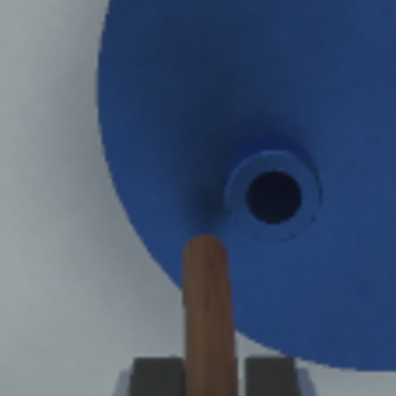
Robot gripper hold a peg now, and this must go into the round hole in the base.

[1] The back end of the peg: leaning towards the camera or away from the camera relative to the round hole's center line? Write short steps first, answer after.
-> If it were straight, the peg would be seen about 22° from end-on
It's seen about 24° from end-on
Its back end leans 24 - 22 = 2° away from the camera, so its tip points towards the camera
Final answer: away
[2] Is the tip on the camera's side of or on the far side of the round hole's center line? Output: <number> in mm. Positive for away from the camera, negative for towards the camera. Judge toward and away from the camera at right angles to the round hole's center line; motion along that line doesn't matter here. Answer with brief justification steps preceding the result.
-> Tip at (205, 254), round hole at (274, 197)
Gap along the axis ≈ 0.5 mm
Pushed straight in, it lands at (205, 253)
Its miss has a component of 51.8 px away from the camera
Scale that way ≈ 7.48 px/mm
Offset = 51.8 / 7.48 = 6.9 mm
Final answer: 6.9
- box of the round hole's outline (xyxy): [245, 170, 302, 224]
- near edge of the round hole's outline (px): (272, 170)
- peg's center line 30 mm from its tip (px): (211, 369)
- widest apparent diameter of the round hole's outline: 57 px
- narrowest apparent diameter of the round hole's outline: 53 px
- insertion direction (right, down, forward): [-0.02, -0.38, 0.93]
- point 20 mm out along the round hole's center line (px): (281, 257)
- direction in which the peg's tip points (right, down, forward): [-0.04, -0.41, 0.91]
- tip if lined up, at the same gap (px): (274, 198)
